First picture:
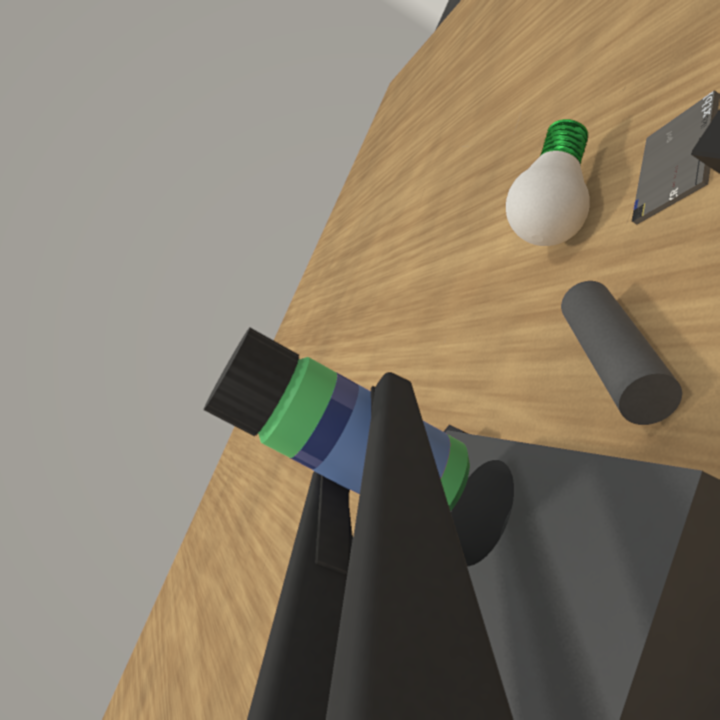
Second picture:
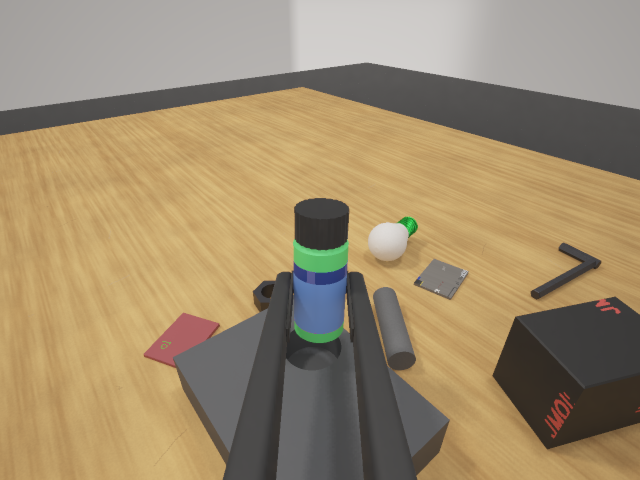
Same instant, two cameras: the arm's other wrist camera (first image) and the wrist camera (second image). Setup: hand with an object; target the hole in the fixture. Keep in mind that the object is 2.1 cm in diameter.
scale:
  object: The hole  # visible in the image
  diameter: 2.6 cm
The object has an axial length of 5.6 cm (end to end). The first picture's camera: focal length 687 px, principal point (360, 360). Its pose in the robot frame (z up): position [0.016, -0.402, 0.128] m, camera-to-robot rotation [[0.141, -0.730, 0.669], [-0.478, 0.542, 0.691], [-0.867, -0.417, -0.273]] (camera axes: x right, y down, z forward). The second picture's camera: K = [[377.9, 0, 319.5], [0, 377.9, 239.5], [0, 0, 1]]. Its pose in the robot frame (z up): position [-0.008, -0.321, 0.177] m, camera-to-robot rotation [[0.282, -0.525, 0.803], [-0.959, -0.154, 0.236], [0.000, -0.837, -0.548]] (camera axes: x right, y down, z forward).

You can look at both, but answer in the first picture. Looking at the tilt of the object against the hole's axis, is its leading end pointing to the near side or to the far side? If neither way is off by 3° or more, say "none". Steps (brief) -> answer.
If it were straight, the object would be seen about 63° from end-on
It's seen about 67° from end-on
Its back end leans 67 - 63 = 4° to the far side, so its leading end points to the near side
Answer: near side

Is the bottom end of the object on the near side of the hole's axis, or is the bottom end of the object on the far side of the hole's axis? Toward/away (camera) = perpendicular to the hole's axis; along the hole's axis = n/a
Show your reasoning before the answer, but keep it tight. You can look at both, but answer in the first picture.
The first picture: leading end at (447, 487), hole at (479, 511)
The second picture: leading end at (318, 329), hole at (312, 346)
Let g be the gap along the axis, d the offset away from the first picture's camera, and s the offset downward in the first picture
s ≈ -2.3 mm
In the first picture it looks 8.4 mm out along the axis: 0.87 g + 0.5 d = 8.4
In the second picture it looks 3.0 mm across the axis (right is positive): -0.58 d - 0.82 s = 3.0
Solving: g = 10.8 mm, d = -1.9 mm
Answer: near side

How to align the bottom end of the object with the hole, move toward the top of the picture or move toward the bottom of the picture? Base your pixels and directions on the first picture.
down

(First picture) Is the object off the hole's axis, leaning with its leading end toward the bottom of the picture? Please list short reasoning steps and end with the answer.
Leading end at (447, 487)
50 mm back along its center line: (253, 382)
If it were straight, that would be at (247, 398)
The difference has a component of 17.9 px toward the top of the picture
At about 4.79 px/mm, that's 17.9 / 4.79 = 3.7 mm
Its back end leans asin(3.7 / 50) = 4° that way, so its leading end points toward the bottom of the picture
Answer: yes

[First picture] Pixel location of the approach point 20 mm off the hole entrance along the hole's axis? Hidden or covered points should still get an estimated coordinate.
(406, 480)

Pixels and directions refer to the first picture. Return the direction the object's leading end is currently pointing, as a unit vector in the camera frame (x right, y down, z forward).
[0.85, 0.48, 0.20]

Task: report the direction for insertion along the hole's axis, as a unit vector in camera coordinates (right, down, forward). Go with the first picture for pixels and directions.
[0.87, 0.42, 0.27]

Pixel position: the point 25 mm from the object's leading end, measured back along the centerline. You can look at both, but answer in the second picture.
(320, 280)

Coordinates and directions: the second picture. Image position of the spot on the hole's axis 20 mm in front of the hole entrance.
(311, 313)

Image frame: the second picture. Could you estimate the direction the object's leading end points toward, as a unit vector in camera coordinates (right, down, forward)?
[-0.02, 0.89, 0.46]

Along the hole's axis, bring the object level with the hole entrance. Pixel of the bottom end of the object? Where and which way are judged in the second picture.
(318, 346)

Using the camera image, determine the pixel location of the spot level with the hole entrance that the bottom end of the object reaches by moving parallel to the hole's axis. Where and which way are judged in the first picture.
(486, 504)

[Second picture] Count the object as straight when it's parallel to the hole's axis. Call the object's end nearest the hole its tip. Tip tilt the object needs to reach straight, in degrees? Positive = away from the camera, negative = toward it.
+6°

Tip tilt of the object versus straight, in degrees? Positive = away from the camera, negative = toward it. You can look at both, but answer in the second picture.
-6°
